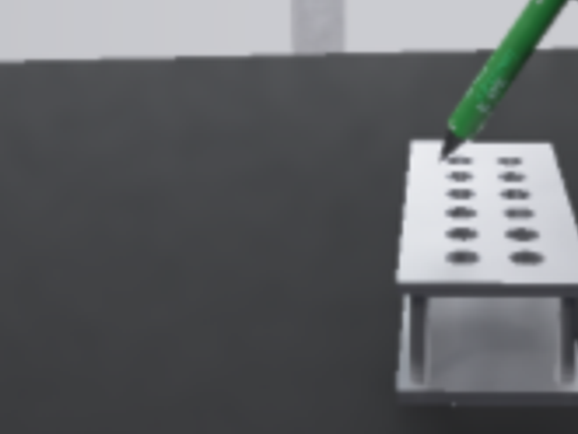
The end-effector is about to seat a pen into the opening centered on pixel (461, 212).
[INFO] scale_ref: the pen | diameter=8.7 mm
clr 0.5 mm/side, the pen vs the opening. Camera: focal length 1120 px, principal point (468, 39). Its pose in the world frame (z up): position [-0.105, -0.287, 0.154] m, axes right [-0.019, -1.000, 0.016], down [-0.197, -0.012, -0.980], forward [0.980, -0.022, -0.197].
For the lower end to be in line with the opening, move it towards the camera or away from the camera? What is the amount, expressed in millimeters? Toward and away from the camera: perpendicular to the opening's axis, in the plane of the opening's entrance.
Can't tell exactly from this view: probably between 7.0 mm towards and 6.0 mm away. A closer look or another angle would help.

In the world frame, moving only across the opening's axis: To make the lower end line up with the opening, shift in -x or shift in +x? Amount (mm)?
Hard to tell from this view: somewhere between 8.0 mm -x and 5.0 mm +x. I'd look again from closer, or from another side.

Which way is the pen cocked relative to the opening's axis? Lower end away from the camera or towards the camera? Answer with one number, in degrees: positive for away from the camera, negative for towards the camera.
+17

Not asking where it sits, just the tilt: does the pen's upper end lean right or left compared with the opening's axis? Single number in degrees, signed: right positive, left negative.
+29

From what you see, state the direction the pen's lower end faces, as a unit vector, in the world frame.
[0.26, 0.48, -0.84]

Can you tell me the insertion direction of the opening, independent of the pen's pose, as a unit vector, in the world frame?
[0.00, 0.00, -1.00]

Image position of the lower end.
(438, 162)

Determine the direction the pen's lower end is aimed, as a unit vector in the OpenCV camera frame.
[-0.50, 0.76, 0.41]

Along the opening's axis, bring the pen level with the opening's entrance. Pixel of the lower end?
(438, 214)

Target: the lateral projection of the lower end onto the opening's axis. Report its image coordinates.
(462, 161)
